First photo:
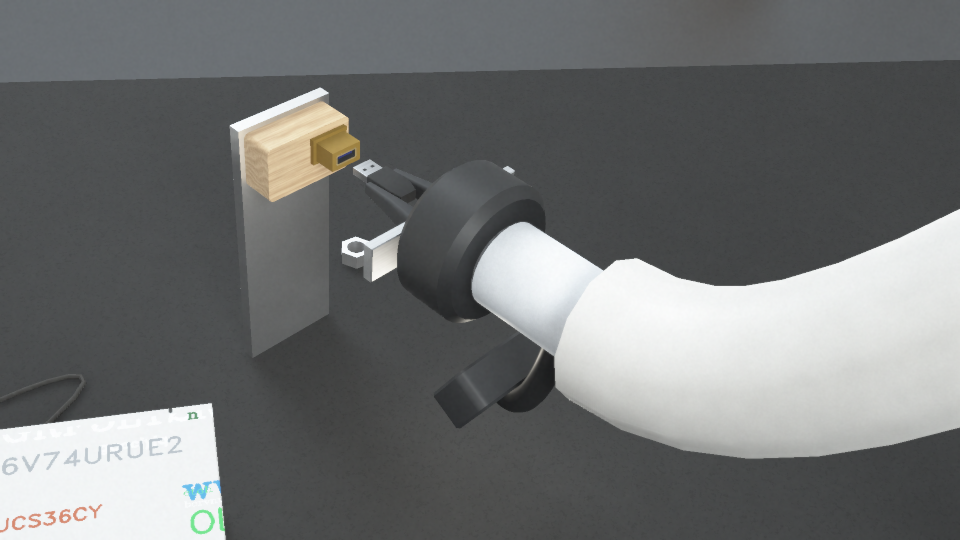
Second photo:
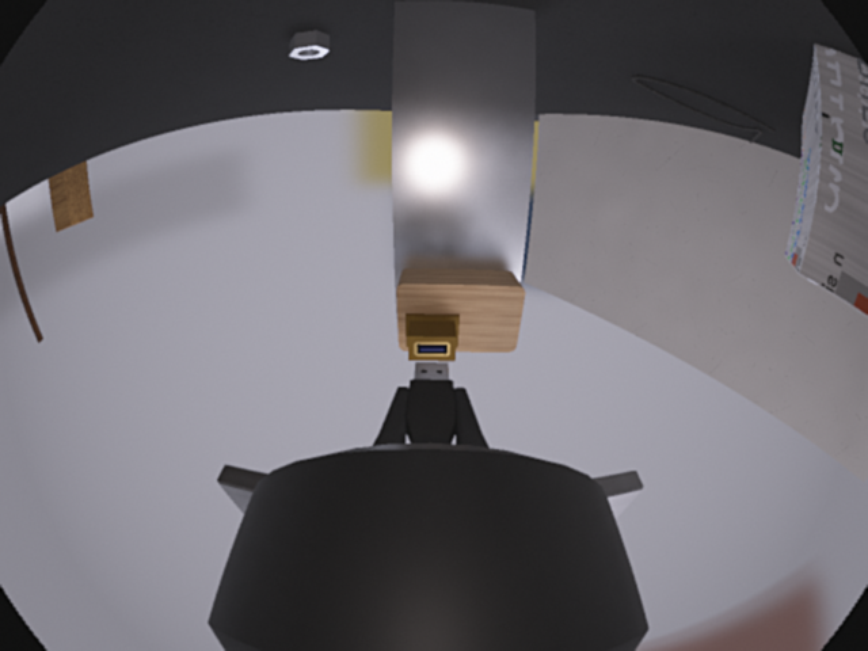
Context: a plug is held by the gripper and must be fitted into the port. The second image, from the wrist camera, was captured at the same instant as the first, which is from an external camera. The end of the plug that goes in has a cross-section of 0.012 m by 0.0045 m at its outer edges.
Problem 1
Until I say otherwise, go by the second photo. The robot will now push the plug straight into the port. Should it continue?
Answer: Yes. It's lined up and straight, so push it straight in.
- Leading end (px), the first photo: (361,166)
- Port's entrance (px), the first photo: (346,156)
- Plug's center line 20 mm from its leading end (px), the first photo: (387,184)
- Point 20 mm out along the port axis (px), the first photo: (371,173)
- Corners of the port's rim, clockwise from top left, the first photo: (337,157), (355,148), (355,156), (337,164)
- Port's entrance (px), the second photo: (432,349)
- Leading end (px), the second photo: (431,366)
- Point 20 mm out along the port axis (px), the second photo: (431,381)
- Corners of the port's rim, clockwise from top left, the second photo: (416,344), (447,344), (447,354), (416,353)
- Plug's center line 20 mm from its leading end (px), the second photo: (431,404)
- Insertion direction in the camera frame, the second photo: [0.00, -0.49, 0.87]
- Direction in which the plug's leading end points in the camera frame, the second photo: [0.00, -0.49, 0.87]
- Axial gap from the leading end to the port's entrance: 11.7 mm
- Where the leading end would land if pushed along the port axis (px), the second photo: (432,349)
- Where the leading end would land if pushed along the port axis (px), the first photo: (346,156)
